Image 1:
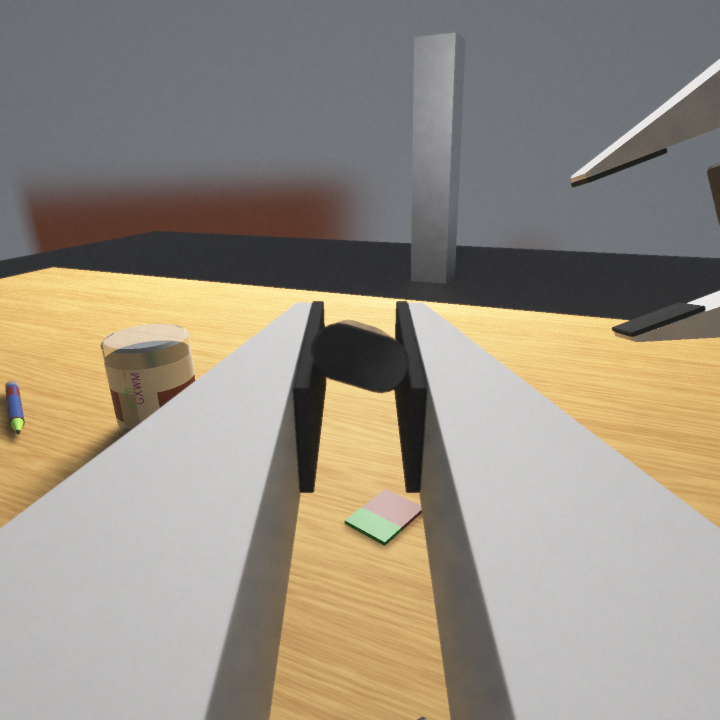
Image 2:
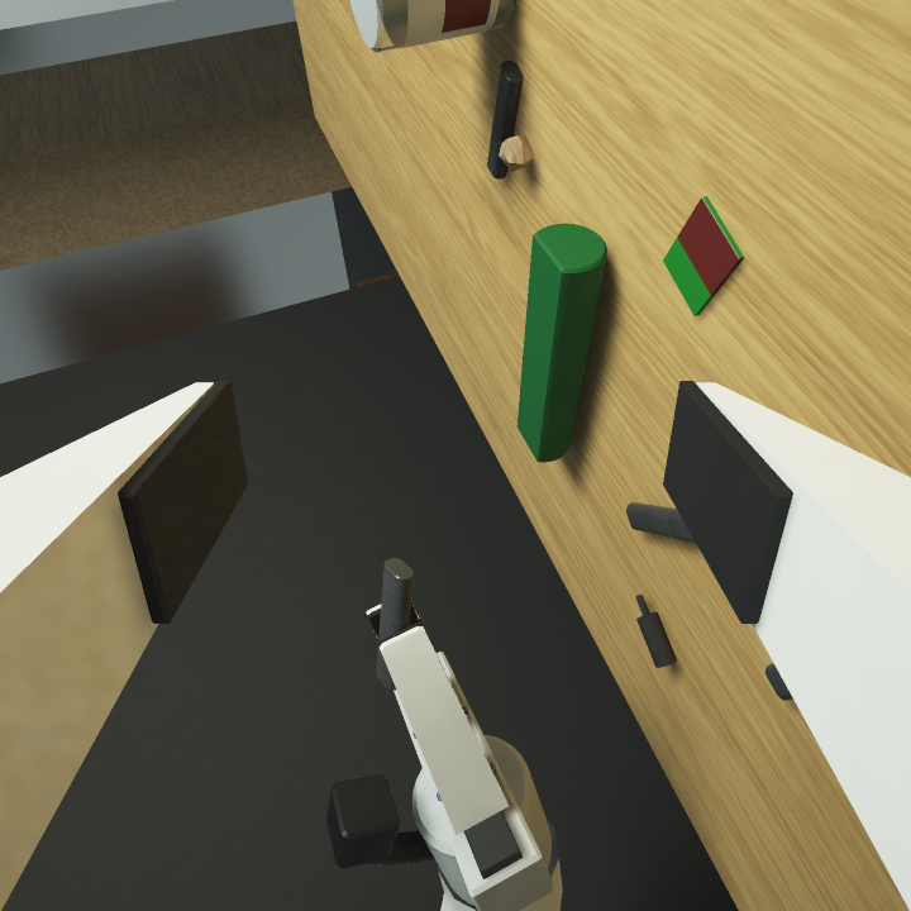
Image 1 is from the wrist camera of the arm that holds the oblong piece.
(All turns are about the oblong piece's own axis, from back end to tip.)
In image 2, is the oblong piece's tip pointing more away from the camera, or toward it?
Toward
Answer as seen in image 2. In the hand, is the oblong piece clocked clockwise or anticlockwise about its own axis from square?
Anticlockwise
